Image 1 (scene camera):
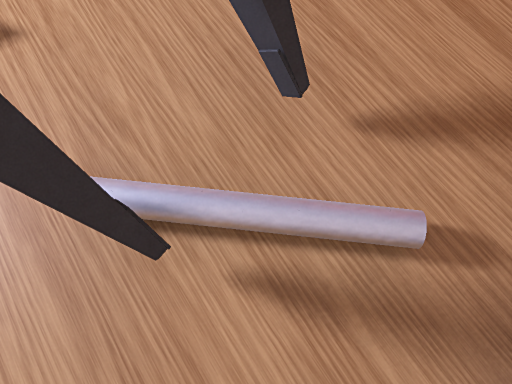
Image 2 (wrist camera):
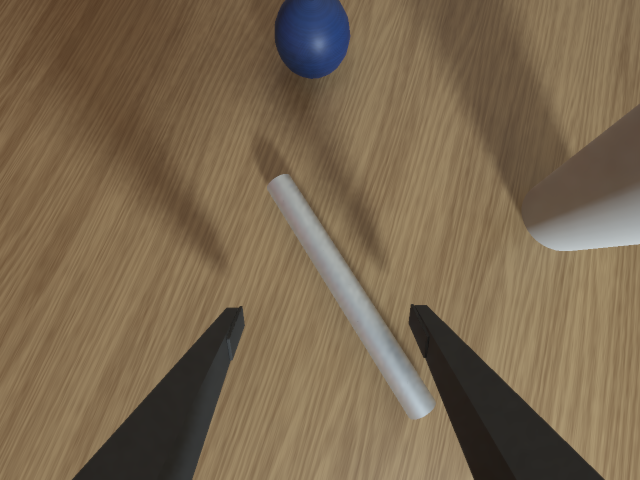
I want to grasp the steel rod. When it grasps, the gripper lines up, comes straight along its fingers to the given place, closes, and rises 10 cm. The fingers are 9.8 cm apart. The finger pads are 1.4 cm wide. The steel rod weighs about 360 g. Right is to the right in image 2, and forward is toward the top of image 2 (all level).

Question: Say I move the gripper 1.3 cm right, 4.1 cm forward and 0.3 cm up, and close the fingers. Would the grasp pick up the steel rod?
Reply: No

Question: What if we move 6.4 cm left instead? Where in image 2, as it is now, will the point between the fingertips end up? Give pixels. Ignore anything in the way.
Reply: [218, 314]

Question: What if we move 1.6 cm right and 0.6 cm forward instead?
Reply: [354, 304]
